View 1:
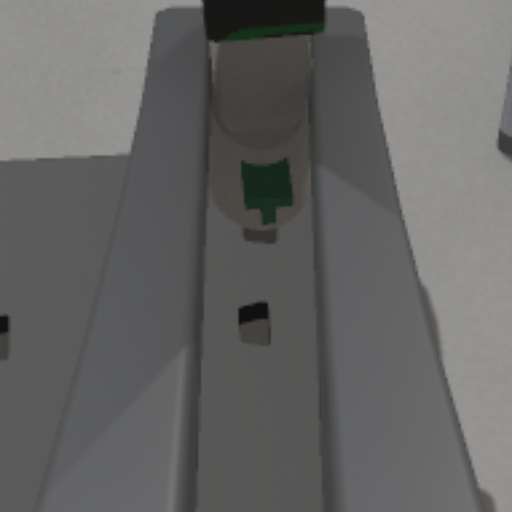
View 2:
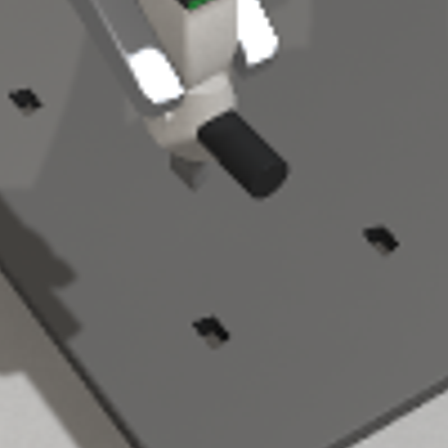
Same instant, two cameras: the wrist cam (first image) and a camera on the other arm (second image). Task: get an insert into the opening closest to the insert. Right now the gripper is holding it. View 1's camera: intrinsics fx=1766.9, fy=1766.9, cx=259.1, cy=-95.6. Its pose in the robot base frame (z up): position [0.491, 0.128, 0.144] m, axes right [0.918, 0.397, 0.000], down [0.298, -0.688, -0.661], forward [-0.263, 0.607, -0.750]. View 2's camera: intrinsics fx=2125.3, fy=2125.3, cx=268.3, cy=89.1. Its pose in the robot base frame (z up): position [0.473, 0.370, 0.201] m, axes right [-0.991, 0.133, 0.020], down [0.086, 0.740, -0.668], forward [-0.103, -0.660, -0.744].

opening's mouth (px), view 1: (254, 323)
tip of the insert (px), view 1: (257, 222)
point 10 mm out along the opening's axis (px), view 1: (254, 276)
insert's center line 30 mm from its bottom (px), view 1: (257, 23)
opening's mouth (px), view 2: (212, 331)
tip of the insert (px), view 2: (191, 174)
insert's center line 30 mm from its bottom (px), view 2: (189, 2)
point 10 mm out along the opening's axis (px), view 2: (212, 285)
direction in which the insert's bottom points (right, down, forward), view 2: [-0.02, 0.67, 0.74]
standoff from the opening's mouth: 27.6 mm
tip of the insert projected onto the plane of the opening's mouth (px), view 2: (192, 309)
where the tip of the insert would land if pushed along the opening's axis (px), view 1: (258, 362)

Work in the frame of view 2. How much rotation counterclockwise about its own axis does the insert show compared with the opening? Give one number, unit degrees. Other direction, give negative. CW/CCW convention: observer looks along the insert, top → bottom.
3

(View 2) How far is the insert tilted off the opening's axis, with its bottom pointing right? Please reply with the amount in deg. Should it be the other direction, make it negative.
0

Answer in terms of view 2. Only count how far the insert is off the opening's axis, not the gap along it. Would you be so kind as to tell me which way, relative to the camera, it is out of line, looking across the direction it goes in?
Away from the camera
